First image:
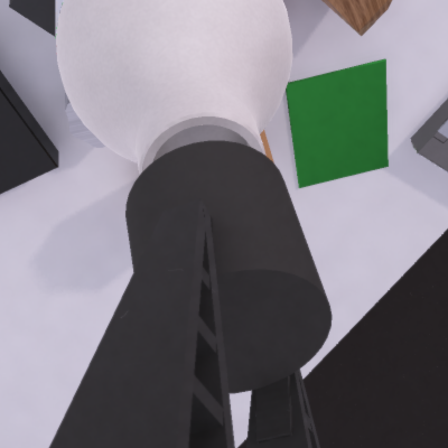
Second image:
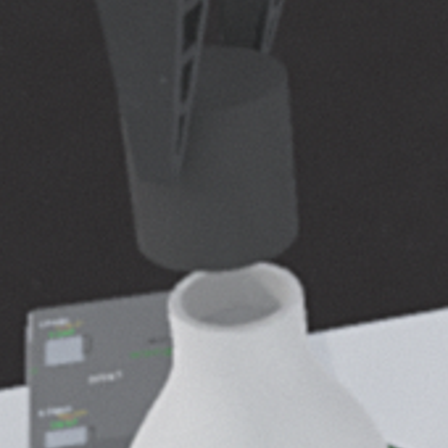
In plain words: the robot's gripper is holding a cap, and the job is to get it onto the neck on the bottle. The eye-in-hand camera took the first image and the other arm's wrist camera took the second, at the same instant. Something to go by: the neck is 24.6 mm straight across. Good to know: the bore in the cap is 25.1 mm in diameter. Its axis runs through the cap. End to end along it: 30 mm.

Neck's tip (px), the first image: (203, 171)
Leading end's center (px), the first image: (207, 207)
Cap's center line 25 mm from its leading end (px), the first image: (233, 313)
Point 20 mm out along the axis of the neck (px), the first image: (219, 238)
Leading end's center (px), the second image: (218, 234)
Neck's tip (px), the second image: (235, 295)
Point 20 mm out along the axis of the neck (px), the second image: (223, 201)
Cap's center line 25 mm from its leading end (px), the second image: (204, 104)
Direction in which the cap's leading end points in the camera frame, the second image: [0.03, 0.86, 0.51]
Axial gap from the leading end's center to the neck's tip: 15.3 mm
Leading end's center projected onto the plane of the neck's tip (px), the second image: (227, 305)
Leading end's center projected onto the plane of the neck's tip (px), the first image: (195, 158)
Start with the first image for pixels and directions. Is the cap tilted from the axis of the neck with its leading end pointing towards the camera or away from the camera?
Towards
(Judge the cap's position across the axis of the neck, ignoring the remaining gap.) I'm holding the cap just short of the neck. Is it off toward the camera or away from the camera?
It's off toward the camera.
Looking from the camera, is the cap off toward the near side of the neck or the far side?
Near side
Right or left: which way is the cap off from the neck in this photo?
It's off to the left.
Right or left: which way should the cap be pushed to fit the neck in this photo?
It should be pushed to the right.
